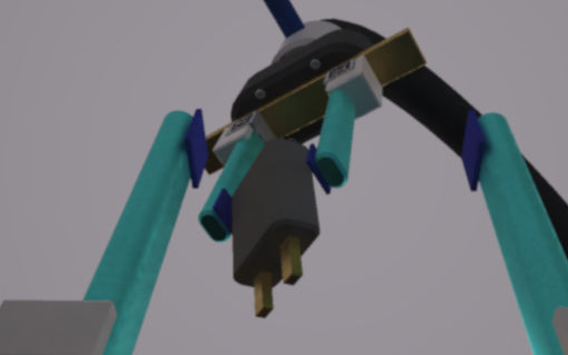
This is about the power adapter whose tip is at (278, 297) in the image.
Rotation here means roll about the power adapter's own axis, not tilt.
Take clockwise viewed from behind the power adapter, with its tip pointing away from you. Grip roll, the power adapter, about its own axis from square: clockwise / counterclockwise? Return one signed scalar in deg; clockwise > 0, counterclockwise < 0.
31
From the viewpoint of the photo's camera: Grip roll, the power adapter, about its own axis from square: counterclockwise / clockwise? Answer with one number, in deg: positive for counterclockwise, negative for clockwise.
31
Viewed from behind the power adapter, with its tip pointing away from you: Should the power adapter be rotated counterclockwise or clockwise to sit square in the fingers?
counterclockwise
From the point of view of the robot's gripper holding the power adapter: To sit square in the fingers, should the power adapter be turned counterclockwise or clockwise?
counterclockwise
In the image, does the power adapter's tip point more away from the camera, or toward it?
toward
